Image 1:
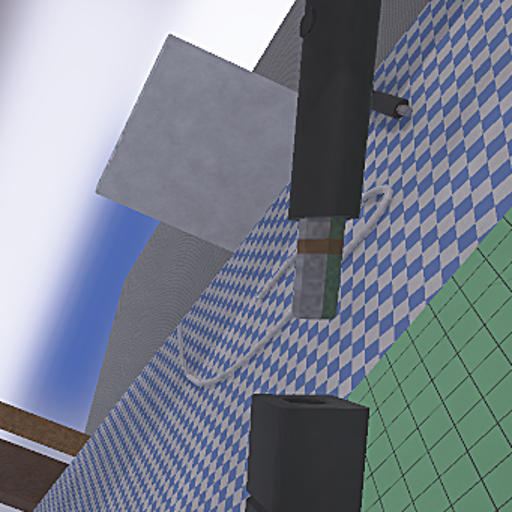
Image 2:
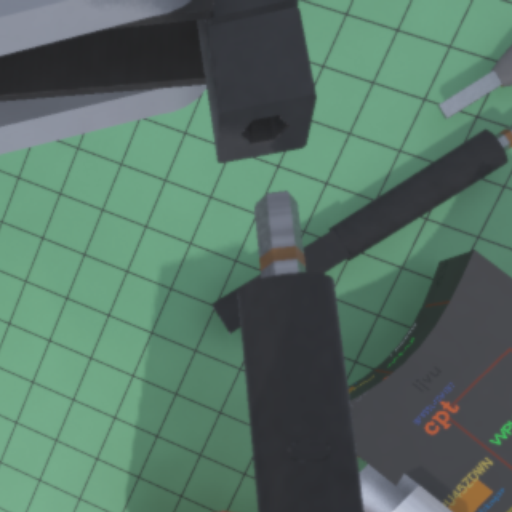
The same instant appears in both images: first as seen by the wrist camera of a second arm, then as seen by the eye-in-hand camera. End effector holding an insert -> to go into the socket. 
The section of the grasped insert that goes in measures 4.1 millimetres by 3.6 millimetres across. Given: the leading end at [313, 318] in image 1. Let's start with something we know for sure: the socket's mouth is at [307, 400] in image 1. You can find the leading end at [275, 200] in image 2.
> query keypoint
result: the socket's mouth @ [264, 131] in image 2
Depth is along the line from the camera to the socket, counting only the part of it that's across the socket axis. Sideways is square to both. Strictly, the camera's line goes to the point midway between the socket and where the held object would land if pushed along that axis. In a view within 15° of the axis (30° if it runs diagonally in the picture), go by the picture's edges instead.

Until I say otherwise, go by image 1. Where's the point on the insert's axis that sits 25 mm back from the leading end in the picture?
[338, 37]

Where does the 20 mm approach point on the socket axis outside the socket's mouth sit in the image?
[322, 190]

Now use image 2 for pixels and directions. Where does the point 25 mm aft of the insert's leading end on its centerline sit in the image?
[302, 446]

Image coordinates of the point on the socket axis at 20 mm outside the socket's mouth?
[294, 311]

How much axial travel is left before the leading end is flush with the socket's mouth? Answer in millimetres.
8 mm

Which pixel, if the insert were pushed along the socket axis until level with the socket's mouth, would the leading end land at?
[263, 131]

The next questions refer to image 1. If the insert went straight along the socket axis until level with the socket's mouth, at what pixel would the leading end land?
[307, 400]

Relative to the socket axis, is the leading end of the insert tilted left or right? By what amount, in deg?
left, 1.1 deg

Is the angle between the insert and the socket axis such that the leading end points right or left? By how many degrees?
left, 1.1 deg

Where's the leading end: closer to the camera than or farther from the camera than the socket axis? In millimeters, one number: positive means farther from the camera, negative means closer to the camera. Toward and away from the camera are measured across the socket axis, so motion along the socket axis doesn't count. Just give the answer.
0

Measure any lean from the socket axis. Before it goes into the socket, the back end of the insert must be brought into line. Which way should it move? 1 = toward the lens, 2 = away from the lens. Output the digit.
2

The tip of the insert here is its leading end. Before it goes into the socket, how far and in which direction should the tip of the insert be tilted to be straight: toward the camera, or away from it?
2.3° toward the camera
